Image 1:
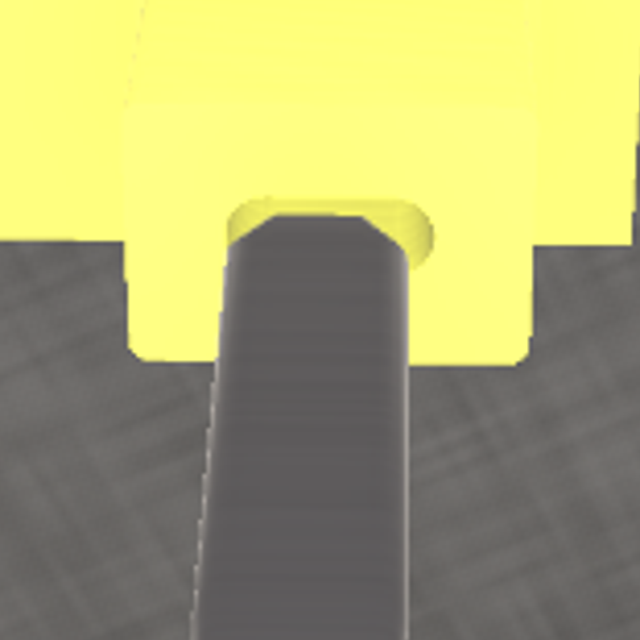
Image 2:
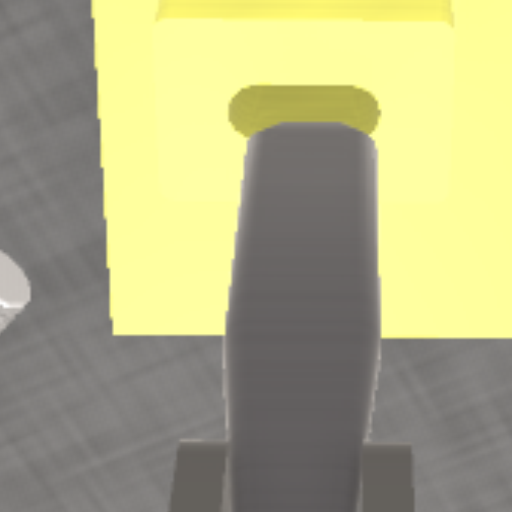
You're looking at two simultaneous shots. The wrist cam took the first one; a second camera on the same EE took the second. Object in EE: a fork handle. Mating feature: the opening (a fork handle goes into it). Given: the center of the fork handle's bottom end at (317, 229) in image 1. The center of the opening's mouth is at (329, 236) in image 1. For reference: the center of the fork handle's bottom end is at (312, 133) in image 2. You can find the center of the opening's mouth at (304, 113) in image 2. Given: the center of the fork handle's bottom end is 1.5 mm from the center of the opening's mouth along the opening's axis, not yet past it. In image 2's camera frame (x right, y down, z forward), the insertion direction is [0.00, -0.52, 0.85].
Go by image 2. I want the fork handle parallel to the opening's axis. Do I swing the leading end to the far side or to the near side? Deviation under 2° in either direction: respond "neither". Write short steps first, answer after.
If it were straight, the fork handle would be seen about 29° from end-on
It's seen about 23° from end-on
Its tail end leans 29 - 23 = 6° to the near side, so its leading end points to the far side
So: Near side

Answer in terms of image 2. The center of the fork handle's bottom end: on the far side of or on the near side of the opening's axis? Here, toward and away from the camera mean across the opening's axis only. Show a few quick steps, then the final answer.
Image 2: leading end at (312, 133), opening at (304, 113)
Image 1: leading end at (317, 229), opening at (329, 236)
Let g be the gap along the axis, d the offset away from image 2's camera, and s the offset to the right in image 2
s ≈ 0.9 mm
In image 2 it looks 1.9 mm out along the axis: 0.48 g + 0.88 d = 1.9
In image 1 it looks -0.5 mm out along the axis: 0.46 g - 0.89 d - 0.01 s = -0.5
Solving: g = 1.5 mm, d = 1.3 mm
So: Far side

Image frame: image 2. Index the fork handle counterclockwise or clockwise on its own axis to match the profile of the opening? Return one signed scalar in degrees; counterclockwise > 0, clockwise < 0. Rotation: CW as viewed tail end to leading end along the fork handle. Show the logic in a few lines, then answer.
Across its leading end, its midline runs from (273, 133) to (351, 133)
Matched to the opening, that would run from (273, 133) to (351, 133)
So it's rolled about 0°
So: 0

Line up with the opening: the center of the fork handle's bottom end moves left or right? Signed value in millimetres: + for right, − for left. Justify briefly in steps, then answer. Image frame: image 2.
Leading end at (312, 133), opening at (304, 113)
Gap along the axis ≈ 1.5 mm
Pushed straight in, it lands at (312, 125)
Its miss has a component of 8.8 px right
Scale that way ≈ 10.28 px/mm
Offset = 8.8 / 10.28 = 0.9 mm
So: -0.9
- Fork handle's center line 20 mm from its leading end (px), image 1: (310, 399)
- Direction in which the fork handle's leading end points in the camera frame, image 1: [0.00, -0.61, 0.79]
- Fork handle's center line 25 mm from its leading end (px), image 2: (306, 247)
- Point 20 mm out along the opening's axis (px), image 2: (298, 221)
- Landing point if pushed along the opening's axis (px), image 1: (318, 219)

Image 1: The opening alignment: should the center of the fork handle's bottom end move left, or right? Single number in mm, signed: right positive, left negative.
0.8

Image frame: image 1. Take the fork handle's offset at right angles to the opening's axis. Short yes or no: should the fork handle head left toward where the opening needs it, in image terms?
No
